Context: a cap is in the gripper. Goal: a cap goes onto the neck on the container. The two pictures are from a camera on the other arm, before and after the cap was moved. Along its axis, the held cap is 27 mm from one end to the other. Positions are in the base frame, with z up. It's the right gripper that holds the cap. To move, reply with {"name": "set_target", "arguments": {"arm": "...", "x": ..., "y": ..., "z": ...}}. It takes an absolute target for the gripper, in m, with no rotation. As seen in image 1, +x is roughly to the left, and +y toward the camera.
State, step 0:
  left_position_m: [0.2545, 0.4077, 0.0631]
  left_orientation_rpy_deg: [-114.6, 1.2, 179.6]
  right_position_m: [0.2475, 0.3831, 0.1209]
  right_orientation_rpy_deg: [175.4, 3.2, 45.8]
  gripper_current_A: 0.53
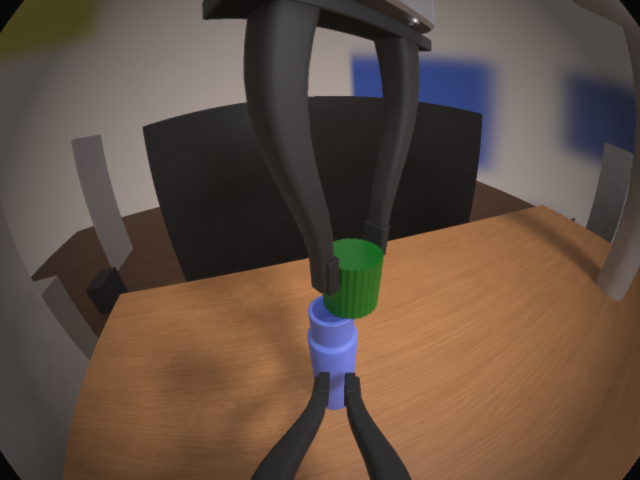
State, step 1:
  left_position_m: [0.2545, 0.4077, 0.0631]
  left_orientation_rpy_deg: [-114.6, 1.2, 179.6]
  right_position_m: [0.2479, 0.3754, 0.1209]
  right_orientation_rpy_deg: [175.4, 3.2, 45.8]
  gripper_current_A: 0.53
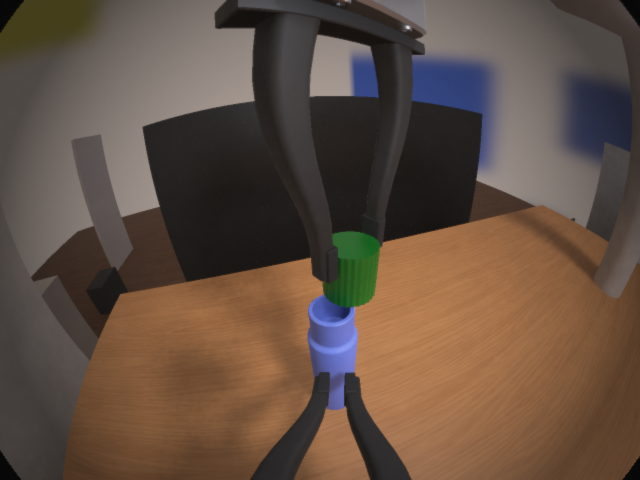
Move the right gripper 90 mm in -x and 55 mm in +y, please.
{"name": "set_target", "arguments": {"arm": "right", "x": 0.1579, "y": 0.4304, "z": 0.1209}}
